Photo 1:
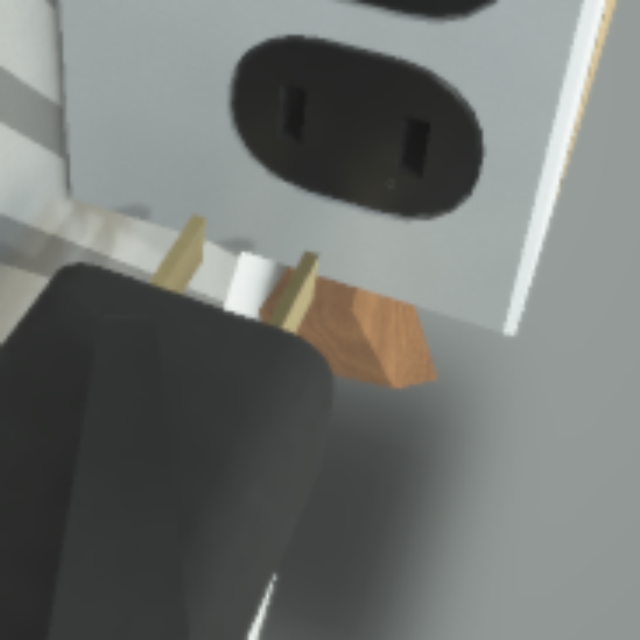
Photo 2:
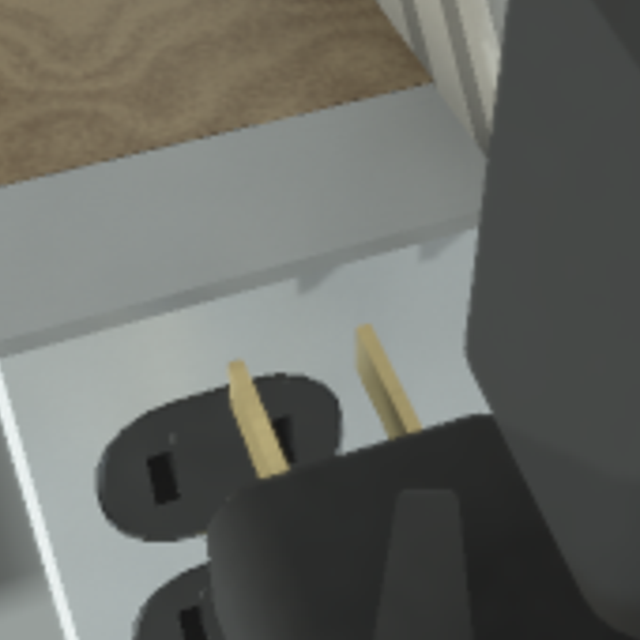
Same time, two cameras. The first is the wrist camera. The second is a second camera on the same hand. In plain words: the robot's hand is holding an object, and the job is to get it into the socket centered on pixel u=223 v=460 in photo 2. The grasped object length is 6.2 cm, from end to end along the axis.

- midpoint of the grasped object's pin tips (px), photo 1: x=253, y=254
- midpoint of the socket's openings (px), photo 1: x=351, y=131
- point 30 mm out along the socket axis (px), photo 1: x=246, y=346
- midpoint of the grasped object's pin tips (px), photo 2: x=299, y=361
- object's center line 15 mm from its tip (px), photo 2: x=353, y=482
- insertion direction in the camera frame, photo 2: [-0.39, -0.59, 0.71]
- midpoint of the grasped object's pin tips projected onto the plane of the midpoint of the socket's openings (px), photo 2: x=283, y=327
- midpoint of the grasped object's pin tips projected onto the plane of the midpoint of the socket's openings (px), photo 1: x=270, y=222
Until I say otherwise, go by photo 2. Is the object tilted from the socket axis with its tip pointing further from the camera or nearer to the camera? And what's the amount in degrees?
5° nearer
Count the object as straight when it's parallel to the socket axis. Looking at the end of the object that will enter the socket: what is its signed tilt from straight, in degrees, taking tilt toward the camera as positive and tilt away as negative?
5°
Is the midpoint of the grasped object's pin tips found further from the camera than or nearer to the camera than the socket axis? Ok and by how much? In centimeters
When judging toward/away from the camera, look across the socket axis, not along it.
1.44 cm nearer
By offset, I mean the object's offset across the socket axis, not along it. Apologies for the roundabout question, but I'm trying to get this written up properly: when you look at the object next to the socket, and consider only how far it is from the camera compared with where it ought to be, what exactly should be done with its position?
Move it farther from the camera
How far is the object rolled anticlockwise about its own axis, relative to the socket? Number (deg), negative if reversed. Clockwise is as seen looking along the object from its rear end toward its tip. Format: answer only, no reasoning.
-1
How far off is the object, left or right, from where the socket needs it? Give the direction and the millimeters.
10.7 mm right
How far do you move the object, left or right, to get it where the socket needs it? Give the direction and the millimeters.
10.7 mm left
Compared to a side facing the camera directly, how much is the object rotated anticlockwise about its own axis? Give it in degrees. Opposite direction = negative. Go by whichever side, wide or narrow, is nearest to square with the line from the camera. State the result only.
-14
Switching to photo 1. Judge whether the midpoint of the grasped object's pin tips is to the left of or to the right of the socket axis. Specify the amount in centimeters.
0.33 cm left
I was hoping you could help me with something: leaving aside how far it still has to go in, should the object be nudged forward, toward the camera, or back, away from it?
forward
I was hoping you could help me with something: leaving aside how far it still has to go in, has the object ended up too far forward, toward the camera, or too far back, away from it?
back
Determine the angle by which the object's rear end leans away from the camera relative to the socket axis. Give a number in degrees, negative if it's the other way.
-5
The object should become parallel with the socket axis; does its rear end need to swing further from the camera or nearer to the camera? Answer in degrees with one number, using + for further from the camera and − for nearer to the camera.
5
